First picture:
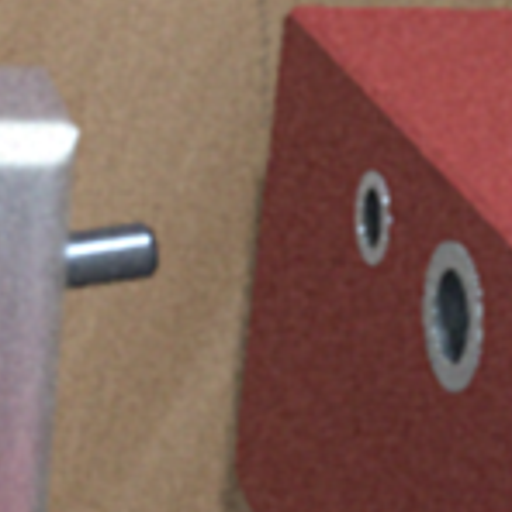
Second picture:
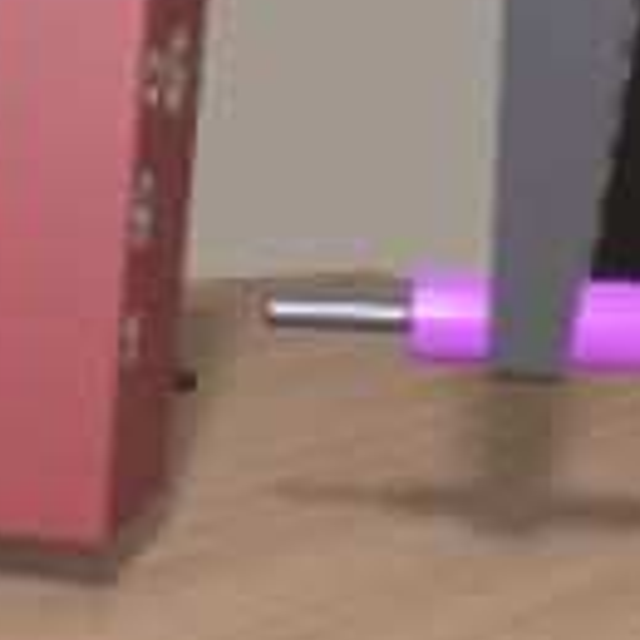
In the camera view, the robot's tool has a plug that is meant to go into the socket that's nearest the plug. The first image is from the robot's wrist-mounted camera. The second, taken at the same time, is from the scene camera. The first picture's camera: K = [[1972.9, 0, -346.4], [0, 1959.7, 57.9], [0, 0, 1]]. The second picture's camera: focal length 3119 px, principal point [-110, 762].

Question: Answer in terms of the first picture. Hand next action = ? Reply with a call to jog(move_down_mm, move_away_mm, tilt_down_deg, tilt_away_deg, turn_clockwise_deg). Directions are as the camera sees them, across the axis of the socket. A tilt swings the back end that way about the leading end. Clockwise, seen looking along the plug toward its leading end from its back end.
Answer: jog(-2.4, 4.7, -9, -2, 0)
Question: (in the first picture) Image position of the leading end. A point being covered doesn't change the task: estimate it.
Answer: [154, 248]
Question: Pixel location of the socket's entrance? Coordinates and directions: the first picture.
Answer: [372, 217]
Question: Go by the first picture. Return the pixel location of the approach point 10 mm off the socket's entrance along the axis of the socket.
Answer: [230, 215]
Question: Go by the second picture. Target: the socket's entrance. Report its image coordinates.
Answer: [132, 338]
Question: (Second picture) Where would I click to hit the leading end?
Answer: [265, 310]
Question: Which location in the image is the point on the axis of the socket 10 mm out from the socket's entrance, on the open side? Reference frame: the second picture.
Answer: [210, 347]
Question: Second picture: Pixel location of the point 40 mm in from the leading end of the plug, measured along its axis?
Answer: [589, 325]
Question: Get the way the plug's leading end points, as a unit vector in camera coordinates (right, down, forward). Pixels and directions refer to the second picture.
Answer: [-0.99, -0.06, 0.09]
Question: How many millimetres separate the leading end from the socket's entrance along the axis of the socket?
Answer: 16 mm
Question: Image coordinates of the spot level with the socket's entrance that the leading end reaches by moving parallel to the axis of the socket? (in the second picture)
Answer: [136, 296]
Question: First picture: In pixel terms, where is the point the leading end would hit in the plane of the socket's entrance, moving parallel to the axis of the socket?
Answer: [395, 252]
